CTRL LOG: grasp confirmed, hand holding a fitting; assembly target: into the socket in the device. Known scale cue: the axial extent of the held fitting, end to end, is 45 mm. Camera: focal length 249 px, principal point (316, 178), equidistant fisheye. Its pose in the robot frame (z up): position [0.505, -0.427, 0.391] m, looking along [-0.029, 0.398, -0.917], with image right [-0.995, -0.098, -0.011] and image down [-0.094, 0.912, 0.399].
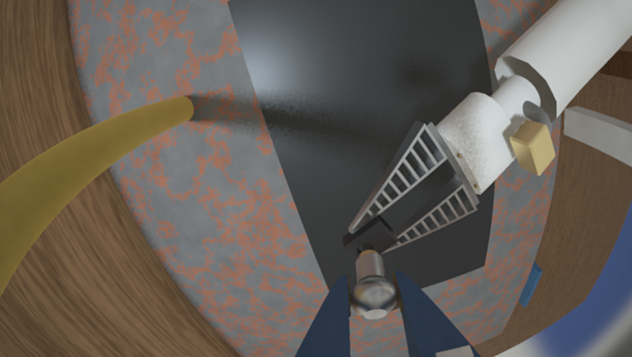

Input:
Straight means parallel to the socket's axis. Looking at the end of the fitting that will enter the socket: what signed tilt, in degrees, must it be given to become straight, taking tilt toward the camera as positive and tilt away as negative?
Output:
-9°

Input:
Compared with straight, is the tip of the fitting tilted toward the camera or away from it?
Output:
The tip is tilted 9° toward the camera.

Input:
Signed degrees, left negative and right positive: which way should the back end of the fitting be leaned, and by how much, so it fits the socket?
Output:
+4°

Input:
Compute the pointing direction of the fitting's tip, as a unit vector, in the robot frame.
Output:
[-0.02, -0.16, -0.99]

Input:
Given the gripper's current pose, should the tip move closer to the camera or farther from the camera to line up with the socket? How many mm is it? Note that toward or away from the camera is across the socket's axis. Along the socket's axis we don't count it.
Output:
Farther, 16.6 mm

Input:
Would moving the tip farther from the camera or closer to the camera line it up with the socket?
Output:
Farther

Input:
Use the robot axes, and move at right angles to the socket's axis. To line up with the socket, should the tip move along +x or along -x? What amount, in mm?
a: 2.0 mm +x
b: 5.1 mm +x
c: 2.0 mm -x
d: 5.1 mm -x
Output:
d

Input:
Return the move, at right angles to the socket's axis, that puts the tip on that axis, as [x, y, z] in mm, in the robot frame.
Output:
[-5.1, 15.9, 0.3]
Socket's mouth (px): (365, 249)
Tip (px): (368, 255)
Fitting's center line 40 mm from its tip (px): (374, 306)
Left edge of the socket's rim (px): (357, 251)
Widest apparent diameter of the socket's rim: 17 px
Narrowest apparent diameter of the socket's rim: 13 px
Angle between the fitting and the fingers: 11°
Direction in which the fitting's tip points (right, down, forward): [0.05, -0.54, 0.84]
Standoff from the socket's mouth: 27.2 mm
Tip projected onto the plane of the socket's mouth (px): (363, 233)
